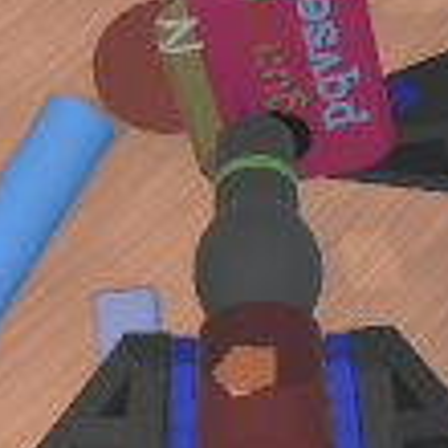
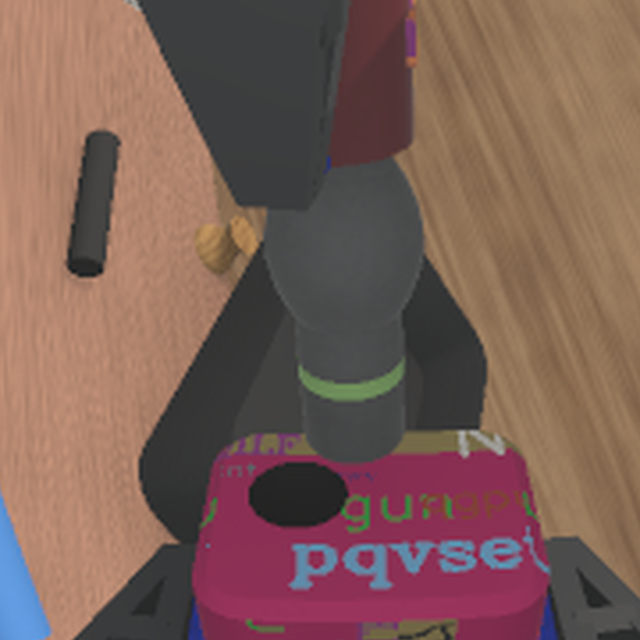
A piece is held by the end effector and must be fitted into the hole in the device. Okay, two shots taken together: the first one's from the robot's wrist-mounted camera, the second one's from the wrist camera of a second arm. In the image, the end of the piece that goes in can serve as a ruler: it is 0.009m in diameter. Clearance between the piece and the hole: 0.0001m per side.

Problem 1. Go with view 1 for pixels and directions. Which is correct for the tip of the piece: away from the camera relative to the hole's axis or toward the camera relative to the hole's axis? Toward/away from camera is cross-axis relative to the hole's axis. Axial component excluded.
Toward

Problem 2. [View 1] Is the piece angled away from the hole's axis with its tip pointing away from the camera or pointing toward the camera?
Toward

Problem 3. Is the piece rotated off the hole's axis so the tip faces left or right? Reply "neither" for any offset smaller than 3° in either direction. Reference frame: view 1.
neither
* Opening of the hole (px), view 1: (274, 140)
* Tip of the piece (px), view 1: (254, 142)
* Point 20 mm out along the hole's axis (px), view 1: (284, 254)
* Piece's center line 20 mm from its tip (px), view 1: (257, 269)
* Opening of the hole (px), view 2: (298, 493)
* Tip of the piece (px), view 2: (354, 433)
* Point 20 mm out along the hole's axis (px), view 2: (285, 322)
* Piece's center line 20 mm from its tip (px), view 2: (344, 242)
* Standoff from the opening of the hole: 6 mm
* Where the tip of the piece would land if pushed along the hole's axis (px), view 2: (356, 483)
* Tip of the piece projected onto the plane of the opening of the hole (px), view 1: (252, 109)
